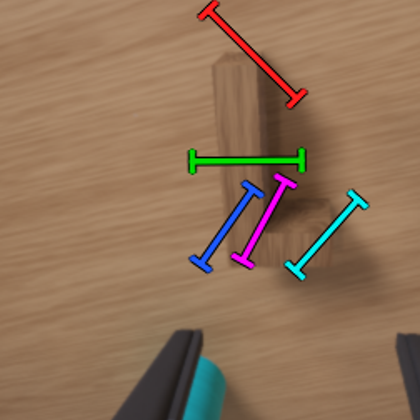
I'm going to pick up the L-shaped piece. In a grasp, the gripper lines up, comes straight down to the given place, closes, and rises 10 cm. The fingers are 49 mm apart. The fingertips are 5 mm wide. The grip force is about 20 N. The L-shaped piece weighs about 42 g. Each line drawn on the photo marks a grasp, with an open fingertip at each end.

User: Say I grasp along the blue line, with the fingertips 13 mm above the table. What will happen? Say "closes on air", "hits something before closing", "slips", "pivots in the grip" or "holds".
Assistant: hits something before closing
